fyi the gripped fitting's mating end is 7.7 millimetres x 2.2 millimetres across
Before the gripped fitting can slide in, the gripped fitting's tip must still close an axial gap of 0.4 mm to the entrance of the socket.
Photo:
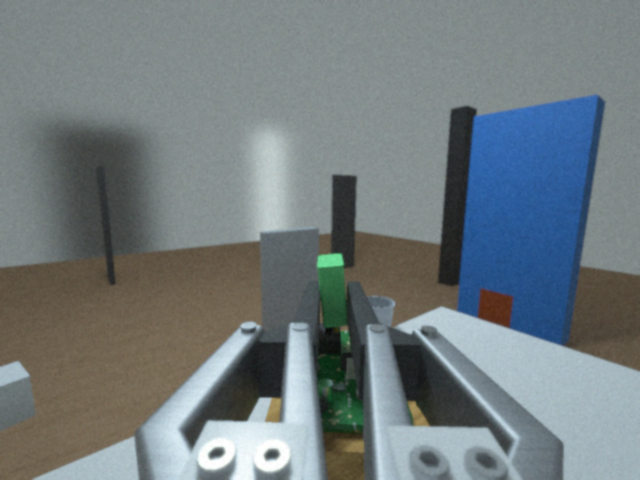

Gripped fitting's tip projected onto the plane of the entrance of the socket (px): (336, 329)
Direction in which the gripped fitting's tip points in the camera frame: [0.09, 0.98, 0.20]
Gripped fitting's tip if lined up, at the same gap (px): (328, 330)
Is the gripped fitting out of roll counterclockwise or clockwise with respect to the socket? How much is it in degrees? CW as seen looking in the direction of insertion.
Can't tell exactly from this view: somewhere between 5° clockwise and 24° counterclockwise. I'd look again from closer, or from another side.
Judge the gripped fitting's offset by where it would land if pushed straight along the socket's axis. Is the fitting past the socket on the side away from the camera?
Yes
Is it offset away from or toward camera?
Away
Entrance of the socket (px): (328, 330)
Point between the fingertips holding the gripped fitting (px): (333, 299)
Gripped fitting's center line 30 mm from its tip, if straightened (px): (337, 267)
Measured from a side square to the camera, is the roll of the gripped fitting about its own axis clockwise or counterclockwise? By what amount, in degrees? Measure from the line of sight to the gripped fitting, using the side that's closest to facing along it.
Can't tell exactly from this view: somewhere between 5° clockwise and 24° counterclockwise. I'd look again from closer, or from another side.
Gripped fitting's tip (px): (336, 328)
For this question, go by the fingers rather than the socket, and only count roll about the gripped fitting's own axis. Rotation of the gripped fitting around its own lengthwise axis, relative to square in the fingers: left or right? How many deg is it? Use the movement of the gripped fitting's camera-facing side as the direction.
Unclear from this view: probably between 17° left and 12° right. I'd look again from closer, or from another side.
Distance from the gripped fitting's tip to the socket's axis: 0.0041 m
